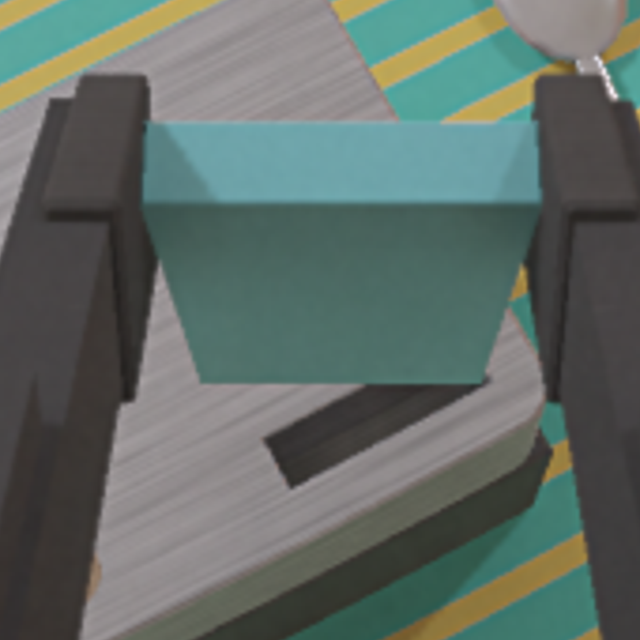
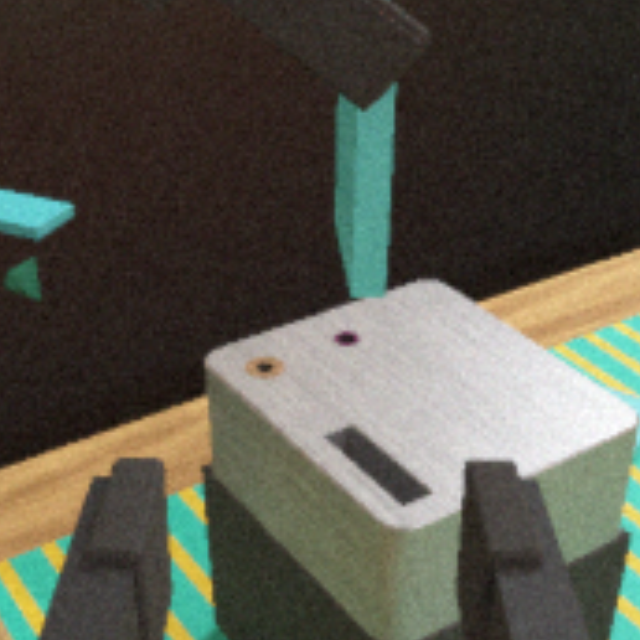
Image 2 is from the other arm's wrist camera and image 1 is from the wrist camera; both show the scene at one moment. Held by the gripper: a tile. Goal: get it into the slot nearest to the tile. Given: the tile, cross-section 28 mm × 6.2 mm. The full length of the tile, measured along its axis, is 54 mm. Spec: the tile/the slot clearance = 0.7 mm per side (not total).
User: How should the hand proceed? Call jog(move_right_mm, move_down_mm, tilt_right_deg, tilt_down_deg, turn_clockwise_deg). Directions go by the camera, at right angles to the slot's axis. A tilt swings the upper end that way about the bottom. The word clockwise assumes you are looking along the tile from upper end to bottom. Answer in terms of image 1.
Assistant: jog(2.1, -4.0, -3, 1, -28)
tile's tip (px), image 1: (341, 354)
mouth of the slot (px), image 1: (377, 410)
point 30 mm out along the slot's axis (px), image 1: (368, 356)
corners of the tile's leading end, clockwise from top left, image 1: (202, 323), (479, 324), (481, 384), (200, 383)
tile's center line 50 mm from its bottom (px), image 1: (341, 180)
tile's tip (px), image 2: (358, 259)
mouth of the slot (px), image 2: (376, 462)
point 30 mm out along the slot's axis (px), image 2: (379, 341)
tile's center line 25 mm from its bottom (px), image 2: (363, 141)
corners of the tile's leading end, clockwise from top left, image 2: (334, 224), (365, 223), (385, 297), (351, 299)
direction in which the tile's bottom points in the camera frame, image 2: [-0.01, 0.75, 0.66]
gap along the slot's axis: 47.5 mm
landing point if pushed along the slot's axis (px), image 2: (356, 458)
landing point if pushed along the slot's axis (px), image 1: (361, 441)
